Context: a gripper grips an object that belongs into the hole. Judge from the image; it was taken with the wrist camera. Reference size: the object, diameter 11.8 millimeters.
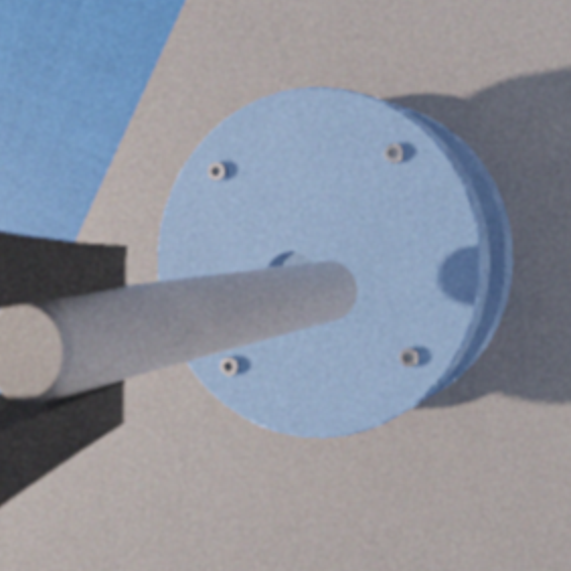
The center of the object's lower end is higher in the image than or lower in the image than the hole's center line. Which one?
Lower
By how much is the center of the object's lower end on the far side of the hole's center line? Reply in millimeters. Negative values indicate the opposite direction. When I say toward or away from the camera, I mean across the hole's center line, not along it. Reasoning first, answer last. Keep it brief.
Tip at (330, 290), hole at (291, 281)
Gap along the axis ≈ 10.4 mm
Pushed straight in, it lands at (352, 286)
Its miss has a component of 60.2 px to the near side
Scale that way ≈ 4.45 px/mm
Offset = 60.2 / 4.45 = 13.5 mm
So: -13.5
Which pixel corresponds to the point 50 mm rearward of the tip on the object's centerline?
(175, 321)
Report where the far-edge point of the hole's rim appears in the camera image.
(264, 285)
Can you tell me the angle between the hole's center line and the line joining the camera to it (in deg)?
28°
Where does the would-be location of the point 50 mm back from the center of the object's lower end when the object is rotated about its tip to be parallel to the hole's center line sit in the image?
(176, 319)
